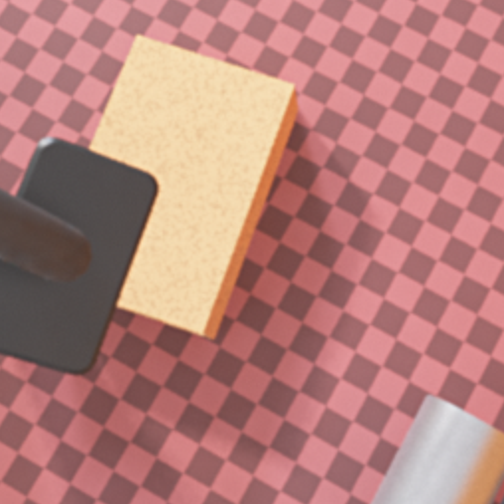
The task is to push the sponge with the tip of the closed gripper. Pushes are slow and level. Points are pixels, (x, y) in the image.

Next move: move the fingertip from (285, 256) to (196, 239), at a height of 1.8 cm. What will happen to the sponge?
It slides, and turns clockwise by about 15° (seen from above).
